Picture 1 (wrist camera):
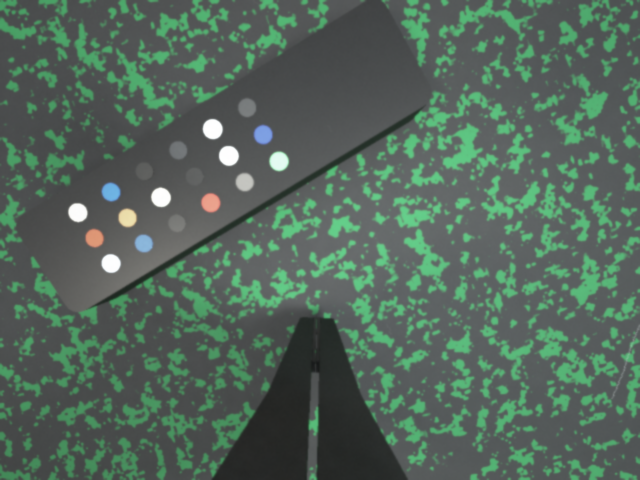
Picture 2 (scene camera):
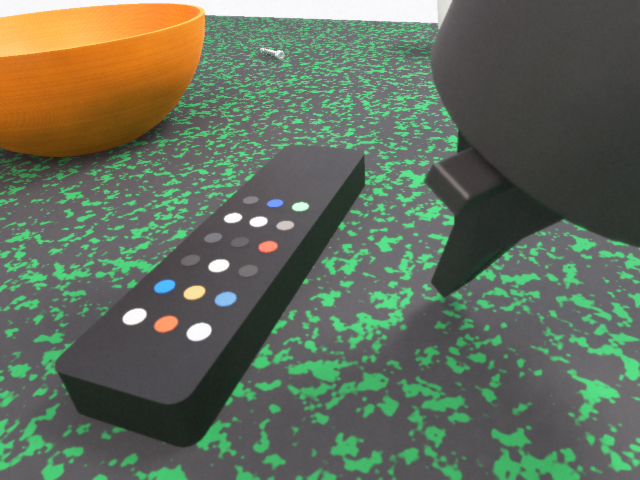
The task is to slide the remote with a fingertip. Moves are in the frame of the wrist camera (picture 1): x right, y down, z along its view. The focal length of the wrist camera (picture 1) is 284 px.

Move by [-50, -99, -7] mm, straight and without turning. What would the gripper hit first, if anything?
The remote

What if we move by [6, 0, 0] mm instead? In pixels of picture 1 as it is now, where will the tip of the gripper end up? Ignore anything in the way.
[330, 322]

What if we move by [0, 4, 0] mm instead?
[316, 331]

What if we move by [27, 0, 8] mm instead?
[374, 317]

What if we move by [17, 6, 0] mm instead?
[355, 335]

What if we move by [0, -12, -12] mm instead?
[316, 301]
